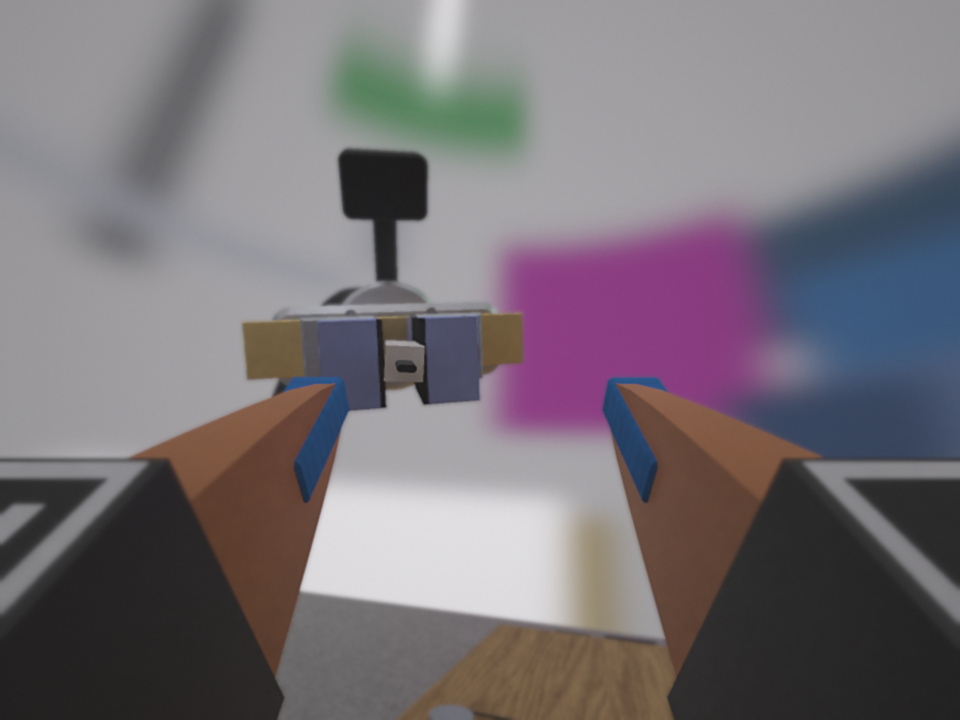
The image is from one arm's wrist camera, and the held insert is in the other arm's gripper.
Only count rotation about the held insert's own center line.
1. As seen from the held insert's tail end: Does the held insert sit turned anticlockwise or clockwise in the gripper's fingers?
Anticlockwise
